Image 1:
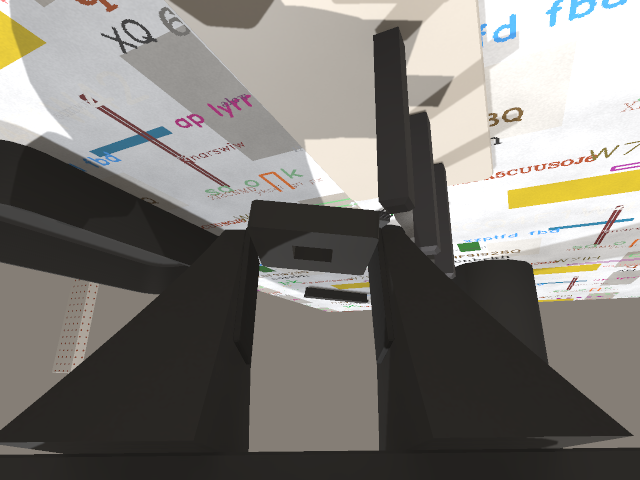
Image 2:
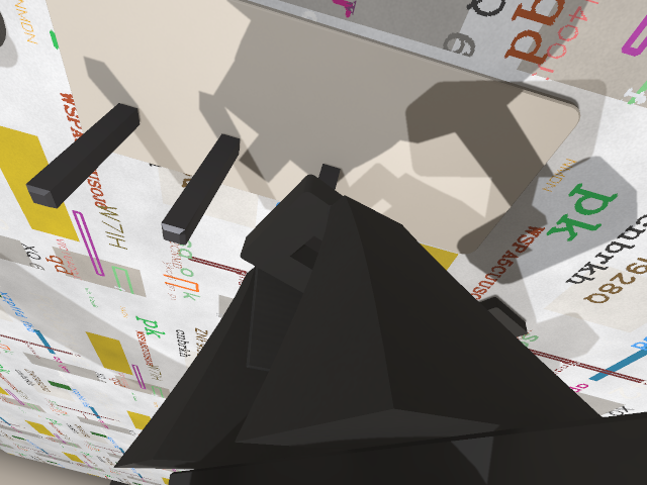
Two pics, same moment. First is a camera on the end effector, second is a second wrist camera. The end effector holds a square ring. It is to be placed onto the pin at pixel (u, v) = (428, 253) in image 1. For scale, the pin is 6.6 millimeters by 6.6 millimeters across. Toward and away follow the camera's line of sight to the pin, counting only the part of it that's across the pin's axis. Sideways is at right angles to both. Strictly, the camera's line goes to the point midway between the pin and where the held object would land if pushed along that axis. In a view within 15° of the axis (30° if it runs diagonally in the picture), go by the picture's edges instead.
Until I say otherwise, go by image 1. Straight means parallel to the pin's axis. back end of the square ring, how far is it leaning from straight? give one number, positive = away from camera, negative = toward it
-4°

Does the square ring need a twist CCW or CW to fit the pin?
It needs a 26° twist CCW.

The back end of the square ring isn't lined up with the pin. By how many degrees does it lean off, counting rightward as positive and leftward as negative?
-4°

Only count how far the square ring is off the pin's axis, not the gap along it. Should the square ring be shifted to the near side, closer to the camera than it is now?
No

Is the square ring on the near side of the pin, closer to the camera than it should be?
Yes

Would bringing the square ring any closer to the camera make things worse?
Yes

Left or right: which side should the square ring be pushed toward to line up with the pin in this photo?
right

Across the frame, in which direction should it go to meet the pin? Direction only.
right
